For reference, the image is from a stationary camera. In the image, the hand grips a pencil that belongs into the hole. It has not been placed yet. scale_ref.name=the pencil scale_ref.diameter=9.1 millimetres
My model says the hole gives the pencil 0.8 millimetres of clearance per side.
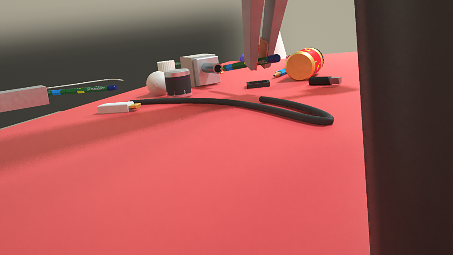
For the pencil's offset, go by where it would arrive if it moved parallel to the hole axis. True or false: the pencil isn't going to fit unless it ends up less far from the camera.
False
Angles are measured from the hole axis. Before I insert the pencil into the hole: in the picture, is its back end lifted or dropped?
Lifted
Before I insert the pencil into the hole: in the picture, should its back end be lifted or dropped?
Dropped
